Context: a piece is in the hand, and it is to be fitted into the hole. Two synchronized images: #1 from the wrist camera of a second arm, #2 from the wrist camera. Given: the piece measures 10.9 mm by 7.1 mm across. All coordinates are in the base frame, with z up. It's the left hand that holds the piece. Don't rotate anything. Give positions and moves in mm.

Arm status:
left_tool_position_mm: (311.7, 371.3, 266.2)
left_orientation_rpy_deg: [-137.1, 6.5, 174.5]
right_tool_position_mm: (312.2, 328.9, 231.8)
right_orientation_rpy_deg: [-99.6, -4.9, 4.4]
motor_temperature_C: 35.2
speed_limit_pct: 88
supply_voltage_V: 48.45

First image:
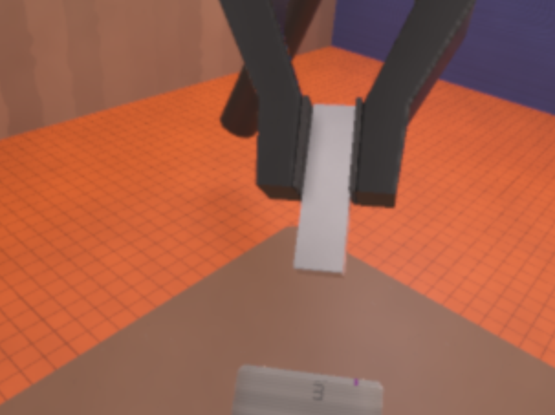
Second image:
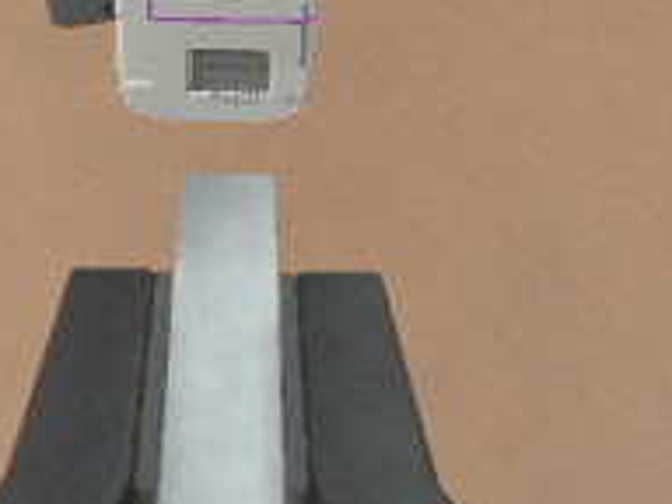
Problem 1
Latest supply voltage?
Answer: 48.45 V
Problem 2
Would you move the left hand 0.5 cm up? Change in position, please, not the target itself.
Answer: (0.0, 0.0, 5.0)
